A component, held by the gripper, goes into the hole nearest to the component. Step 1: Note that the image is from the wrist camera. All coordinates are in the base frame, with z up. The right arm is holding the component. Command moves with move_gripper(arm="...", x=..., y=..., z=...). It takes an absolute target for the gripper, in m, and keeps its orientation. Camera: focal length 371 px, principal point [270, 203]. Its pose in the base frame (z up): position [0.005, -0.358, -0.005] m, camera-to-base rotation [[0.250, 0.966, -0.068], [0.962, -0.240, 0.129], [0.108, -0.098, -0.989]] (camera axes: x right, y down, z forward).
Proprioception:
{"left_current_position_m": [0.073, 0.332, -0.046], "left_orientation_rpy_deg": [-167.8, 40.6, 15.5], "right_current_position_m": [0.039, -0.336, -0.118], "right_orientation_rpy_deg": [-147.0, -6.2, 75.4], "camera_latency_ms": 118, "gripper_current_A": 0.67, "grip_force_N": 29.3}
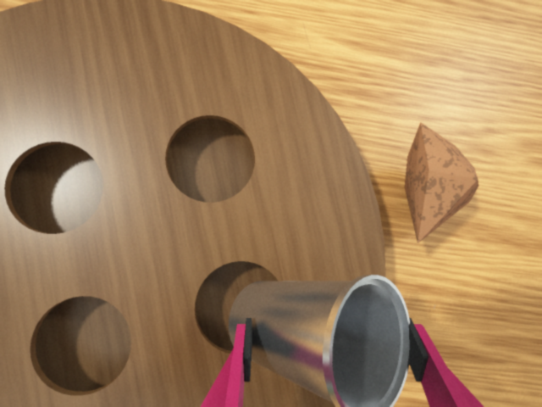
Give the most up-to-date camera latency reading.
118 ms

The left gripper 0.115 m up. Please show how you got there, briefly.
Now at [0.073, 0.332, -0.046]
Move by [0.000, 0.000, 0.115]
x: 0.073 + 0.000 = 0.073
y: 0.332 + 0.000 = 0.332
z: -0.046 + 0.115 = 0.069
=> move_gripper(arm="left", x=0.073, y=0.332, z=0.069)
